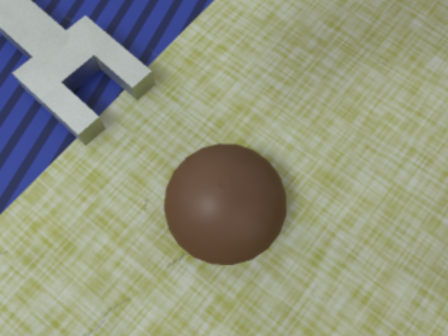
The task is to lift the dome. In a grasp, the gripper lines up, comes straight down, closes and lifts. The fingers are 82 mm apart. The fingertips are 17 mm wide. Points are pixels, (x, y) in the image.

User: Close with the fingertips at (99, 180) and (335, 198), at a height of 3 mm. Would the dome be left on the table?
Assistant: No
